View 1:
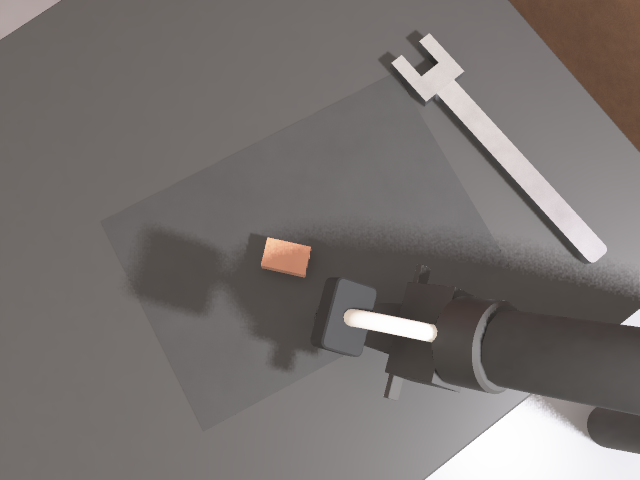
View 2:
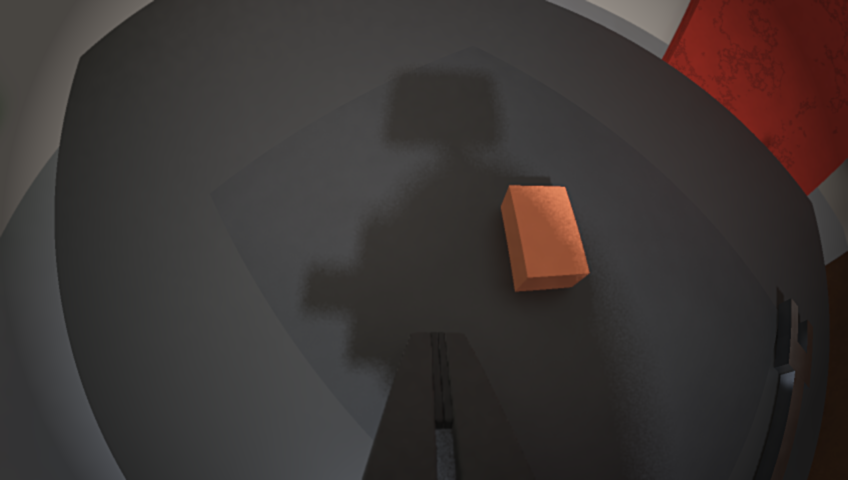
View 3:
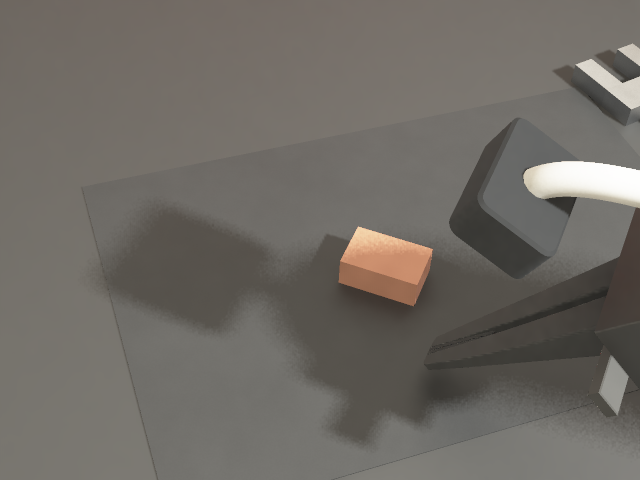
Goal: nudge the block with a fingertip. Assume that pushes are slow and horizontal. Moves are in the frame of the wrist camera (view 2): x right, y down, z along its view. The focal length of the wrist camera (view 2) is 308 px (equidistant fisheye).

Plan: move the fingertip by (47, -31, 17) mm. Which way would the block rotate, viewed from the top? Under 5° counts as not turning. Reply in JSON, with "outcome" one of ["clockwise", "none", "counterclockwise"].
{"outcome": "counterclockwise"}
